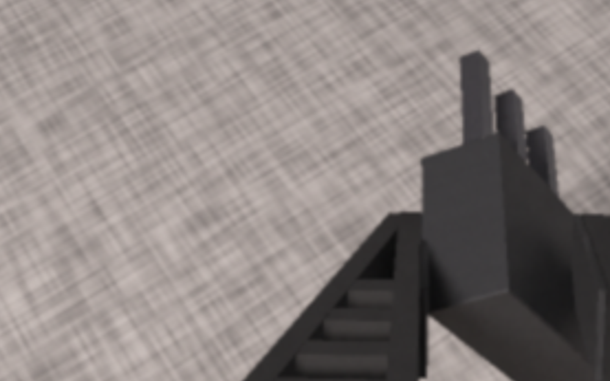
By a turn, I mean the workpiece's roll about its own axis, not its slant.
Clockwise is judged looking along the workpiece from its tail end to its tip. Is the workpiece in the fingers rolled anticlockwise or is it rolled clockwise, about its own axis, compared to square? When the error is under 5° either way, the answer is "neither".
Anticlockwise

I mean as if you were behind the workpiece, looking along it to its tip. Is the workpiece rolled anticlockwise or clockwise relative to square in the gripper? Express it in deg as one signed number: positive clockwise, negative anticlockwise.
-30

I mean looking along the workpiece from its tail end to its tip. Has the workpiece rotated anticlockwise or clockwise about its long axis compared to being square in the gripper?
Anticlockwise

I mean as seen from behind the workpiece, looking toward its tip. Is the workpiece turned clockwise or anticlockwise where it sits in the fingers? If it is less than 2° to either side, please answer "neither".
Anticlockwise
